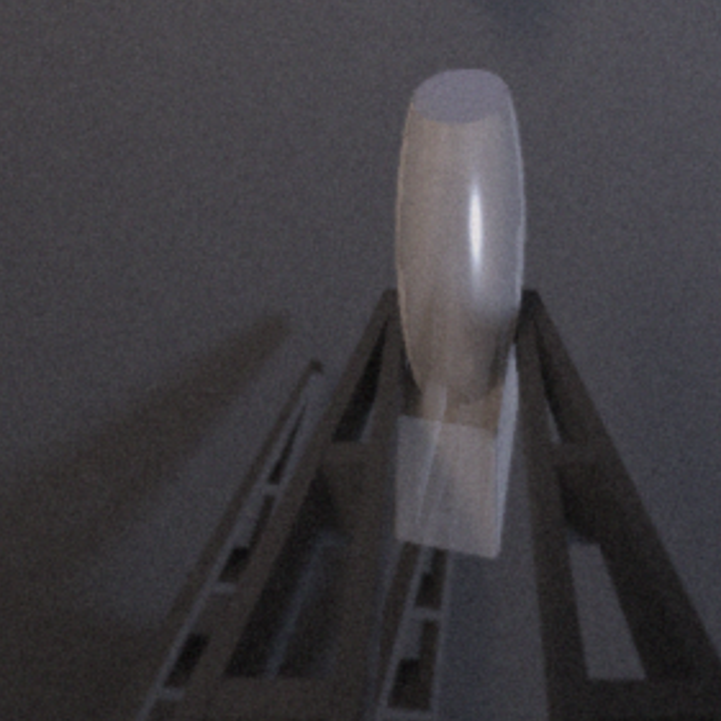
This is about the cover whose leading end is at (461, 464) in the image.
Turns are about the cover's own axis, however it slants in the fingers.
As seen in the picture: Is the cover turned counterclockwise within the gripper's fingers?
no
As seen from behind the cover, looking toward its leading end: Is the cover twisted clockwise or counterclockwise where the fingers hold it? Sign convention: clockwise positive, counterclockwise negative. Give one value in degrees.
11
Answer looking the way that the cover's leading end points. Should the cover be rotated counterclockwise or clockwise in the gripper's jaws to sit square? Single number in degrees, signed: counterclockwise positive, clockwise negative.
11
